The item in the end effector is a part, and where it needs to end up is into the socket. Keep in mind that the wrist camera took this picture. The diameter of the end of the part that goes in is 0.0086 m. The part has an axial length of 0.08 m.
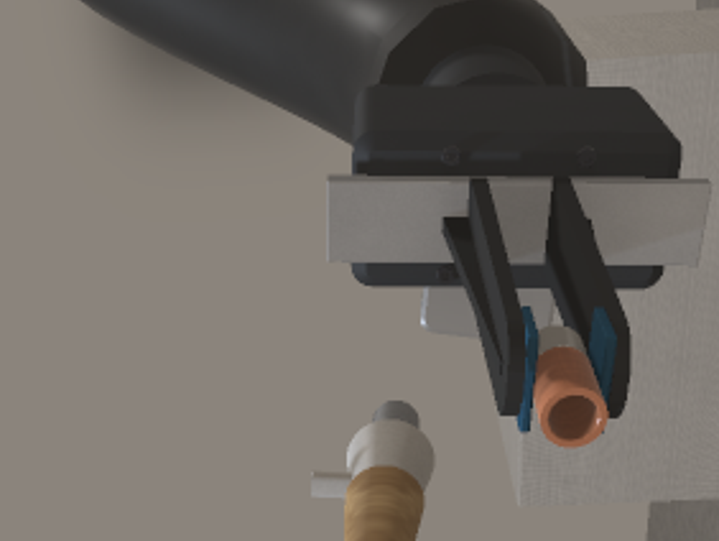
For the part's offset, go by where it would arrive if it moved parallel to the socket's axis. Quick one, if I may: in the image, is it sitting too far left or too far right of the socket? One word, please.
left

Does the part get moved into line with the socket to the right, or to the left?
right

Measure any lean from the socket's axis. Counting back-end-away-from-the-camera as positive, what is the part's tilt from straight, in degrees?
-5.2 degrees

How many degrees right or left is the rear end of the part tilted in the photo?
3.2° left.

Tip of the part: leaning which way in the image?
Right

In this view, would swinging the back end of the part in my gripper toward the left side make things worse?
Yes
